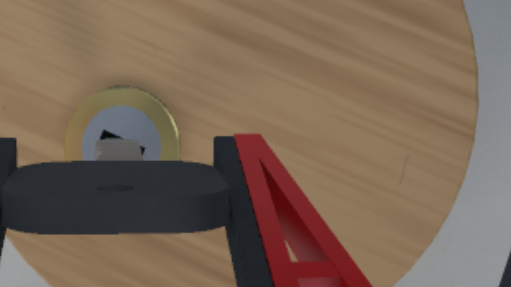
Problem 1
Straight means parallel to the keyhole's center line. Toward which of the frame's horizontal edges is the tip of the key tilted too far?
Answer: Toward the top edge
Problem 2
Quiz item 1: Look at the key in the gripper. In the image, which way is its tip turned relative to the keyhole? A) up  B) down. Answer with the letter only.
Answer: A
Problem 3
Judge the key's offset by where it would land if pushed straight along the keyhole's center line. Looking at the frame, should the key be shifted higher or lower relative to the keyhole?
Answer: Lower
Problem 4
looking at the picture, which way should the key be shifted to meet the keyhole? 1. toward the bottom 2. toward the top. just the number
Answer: 1
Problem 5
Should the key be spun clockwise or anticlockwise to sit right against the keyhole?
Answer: clockwise
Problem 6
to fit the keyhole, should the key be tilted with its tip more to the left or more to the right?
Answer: right
